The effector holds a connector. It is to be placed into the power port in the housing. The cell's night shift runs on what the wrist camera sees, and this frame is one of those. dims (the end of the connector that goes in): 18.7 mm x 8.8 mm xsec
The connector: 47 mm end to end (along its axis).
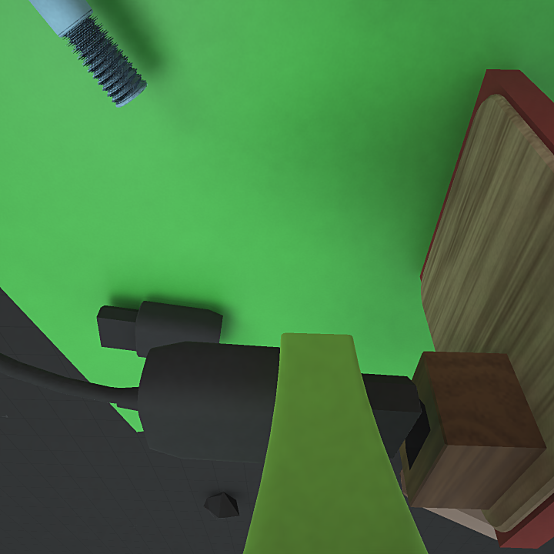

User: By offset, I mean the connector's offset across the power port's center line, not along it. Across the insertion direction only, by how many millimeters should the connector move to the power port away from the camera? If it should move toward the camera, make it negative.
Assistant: +16.0 mm
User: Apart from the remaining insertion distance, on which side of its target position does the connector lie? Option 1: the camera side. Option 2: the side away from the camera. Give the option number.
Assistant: 1
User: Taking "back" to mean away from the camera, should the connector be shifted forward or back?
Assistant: back
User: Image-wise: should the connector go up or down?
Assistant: Down
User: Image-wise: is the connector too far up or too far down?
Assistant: Too far up
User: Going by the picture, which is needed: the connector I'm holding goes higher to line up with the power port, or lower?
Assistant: lower
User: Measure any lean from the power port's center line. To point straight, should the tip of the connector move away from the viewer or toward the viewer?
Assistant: toward
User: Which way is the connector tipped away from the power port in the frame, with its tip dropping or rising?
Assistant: dropping
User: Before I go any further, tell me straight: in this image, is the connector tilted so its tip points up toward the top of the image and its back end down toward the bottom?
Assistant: No
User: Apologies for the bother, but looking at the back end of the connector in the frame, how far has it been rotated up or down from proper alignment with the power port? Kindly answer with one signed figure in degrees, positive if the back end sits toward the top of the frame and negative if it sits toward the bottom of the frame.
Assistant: +2°
